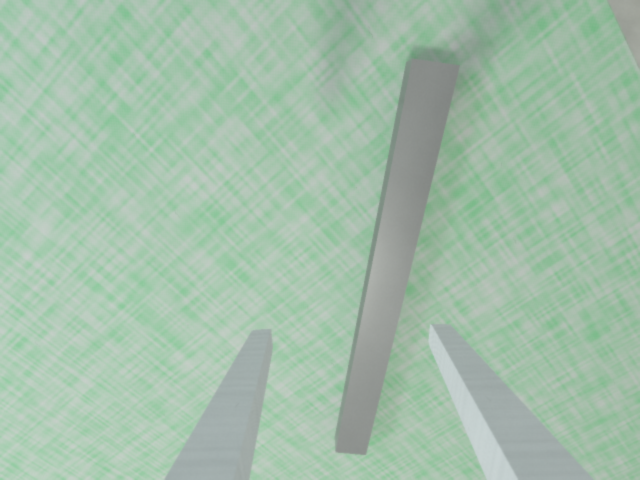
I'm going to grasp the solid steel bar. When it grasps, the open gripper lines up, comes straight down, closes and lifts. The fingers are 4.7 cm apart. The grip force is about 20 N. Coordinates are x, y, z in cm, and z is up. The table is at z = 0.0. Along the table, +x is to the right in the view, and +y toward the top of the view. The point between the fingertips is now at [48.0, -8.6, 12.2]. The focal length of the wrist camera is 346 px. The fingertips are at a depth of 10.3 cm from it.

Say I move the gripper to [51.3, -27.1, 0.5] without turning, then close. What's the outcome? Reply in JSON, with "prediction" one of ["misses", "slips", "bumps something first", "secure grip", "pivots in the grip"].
{"prediction": "bumps something first"}

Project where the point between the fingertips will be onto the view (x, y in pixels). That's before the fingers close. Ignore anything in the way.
[372, 438]
